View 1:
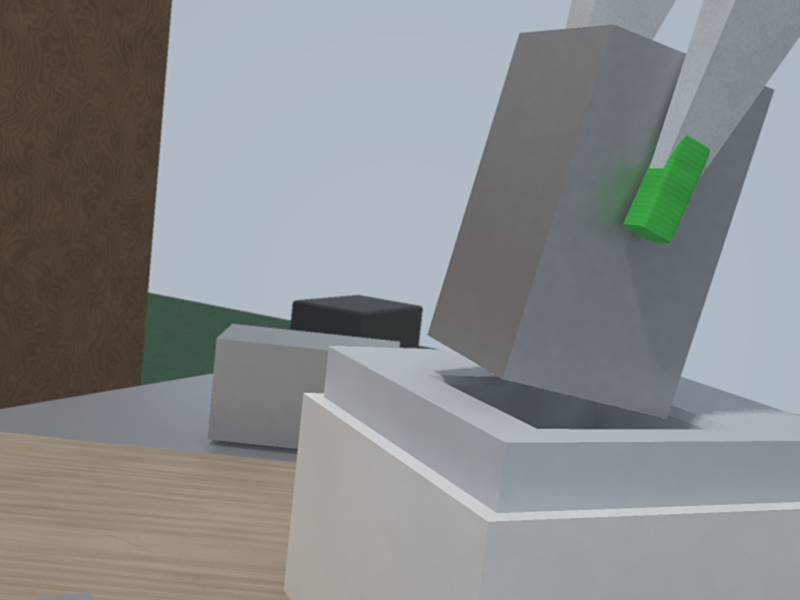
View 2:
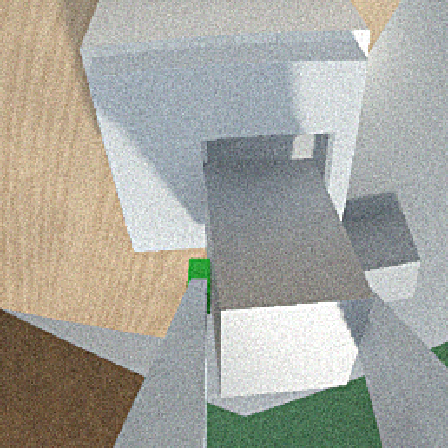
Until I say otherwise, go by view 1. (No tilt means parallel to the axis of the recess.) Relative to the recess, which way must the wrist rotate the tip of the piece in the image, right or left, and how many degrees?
Right, 10 degrees
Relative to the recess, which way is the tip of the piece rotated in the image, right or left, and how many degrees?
Left, 10 degrees
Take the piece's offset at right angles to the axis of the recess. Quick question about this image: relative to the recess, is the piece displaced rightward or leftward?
It's displaced leftward.
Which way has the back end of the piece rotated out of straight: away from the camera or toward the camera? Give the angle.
Away from the camera, 3°
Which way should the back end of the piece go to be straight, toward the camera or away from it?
Toward the camera, by 3°.
